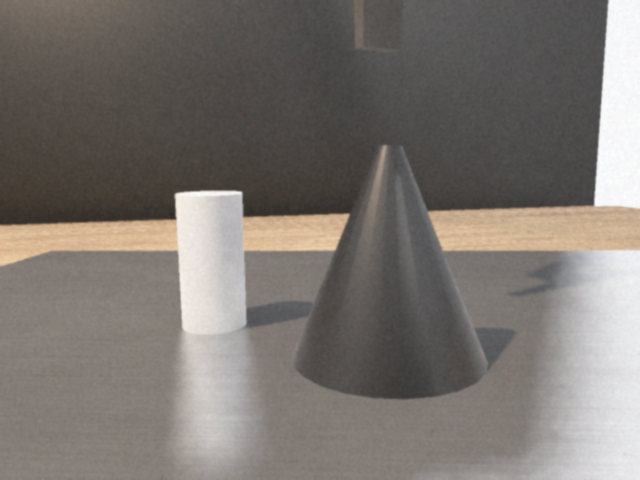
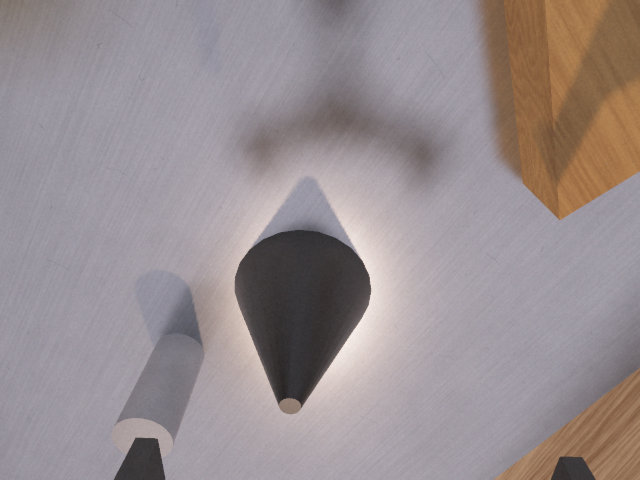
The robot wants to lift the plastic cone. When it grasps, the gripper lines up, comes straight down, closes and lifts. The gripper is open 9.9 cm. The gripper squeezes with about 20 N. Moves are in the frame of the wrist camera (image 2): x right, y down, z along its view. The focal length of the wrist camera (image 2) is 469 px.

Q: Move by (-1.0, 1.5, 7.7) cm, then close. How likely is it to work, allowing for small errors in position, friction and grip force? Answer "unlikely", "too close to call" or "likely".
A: unlikely

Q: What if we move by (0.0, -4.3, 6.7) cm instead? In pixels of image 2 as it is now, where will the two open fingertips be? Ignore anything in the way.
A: (218, 275) and (467, 285)

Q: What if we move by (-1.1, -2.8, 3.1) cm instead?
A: (160, 329) and (468, 342)
